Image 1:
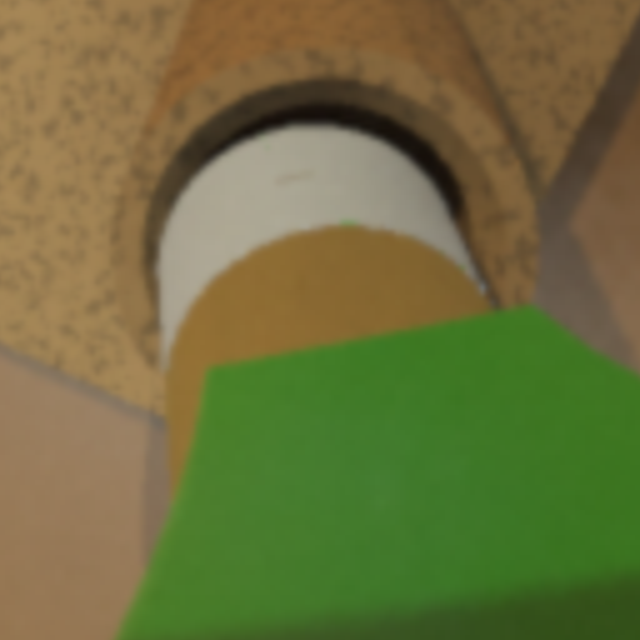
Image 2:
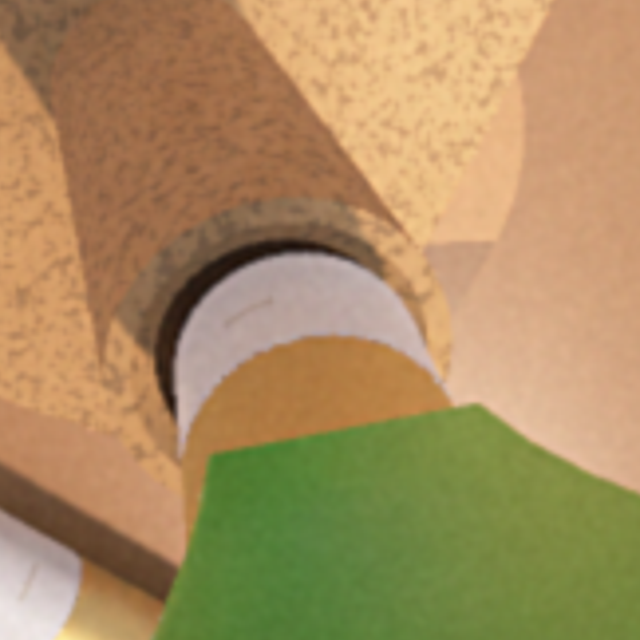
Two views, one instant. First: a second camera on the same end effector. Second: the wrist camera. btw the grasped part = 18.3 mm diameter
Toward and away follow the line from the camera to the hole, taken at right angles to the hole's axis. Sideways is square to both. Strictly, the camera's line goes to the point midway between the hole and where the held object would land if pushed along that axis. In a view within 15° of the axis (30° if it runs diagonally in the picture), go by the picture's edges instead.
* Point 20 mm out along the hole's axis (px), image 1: (326, 383)
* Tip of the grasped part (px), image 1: (307, 266)
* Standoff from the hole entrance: 1.2 mm
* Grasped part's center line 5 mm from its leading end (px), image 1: (316, 300)
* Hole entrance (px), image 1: (324, 257)
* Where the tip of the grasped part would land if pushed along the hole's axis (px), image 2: (295, 361)
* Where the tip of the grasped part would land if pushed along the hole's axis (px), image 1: (307, 260)
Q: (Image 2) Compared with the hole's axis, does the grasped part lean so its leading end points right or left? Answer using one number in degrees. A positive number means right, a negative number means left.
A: 4
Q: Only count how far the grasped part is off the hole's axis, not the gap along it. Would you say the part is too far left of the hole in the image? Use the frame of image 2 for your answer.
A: No
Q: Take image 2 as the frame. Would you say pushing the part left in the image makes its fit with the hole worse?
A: No
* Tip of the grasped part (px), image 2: (298, 369)
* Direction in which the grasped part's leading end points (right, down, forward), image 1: [0.00, -0.35, 0.94]
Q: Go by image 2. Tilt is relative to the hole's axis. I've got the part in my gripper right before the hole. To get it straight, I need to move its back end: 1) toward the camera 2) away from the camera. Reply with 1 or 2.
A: 2
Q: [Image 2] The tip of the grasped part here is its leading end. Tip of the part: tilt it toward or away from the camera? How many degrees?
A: Toward, 6°
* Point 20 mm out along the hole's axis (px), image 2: (344, 510)
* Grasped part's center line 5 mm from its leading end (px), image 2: (306, 397)
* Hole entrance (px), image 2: (281, 364)
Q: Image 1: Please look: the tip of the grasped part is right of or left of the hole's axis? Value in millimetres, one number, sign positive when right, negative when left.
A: -1.1
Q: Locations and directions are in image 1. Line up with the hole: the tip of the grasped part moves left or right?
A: Right
